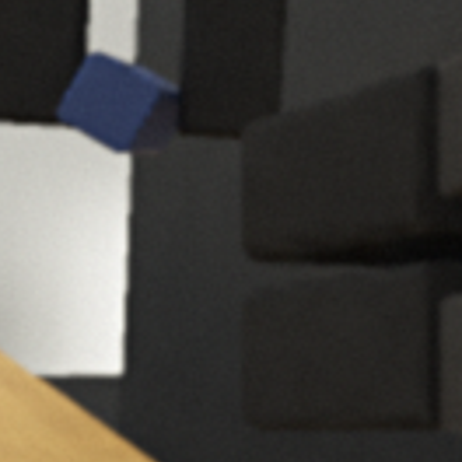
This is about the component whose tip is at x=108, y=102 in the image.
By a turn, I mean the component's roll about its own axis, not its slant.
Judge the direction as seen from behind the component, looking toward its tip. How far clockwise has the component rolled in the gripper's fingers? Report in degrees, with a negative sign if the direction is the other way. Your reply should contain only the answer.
-27
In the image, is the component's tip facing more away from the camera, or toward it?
toward
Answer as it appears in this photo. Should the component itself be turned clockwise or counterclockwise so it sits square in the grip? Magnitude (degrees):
27 degrees counterclockwise
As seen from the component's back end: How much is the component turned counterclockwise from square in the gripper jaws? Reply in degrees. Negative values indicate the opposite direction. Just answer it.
27
